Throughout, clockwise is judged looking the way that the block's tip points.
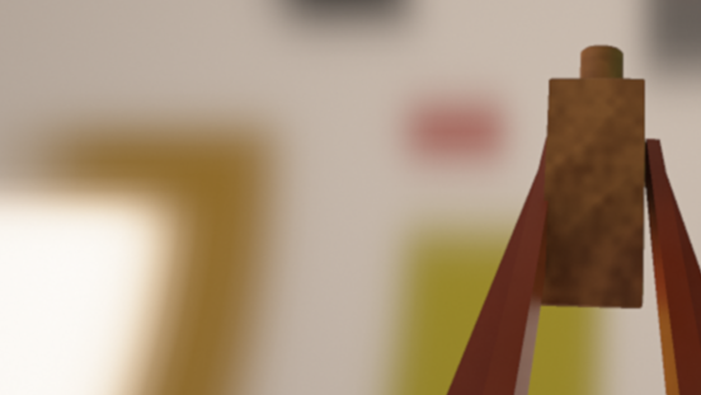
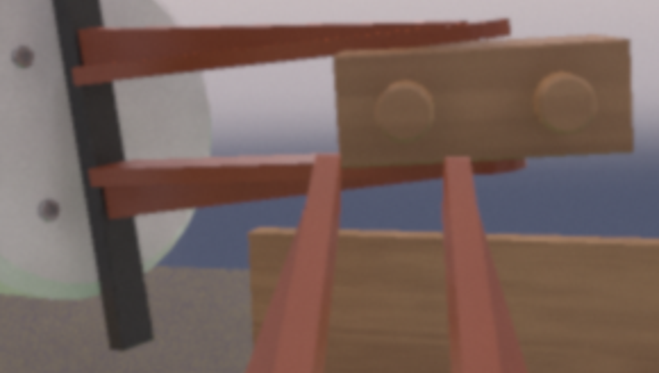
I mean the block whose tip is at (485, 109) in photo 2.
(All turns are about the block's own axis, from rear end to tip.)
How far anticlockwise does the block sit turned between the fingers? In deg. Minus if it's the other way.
4
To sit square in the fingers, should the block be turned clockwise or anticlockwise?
clockwise
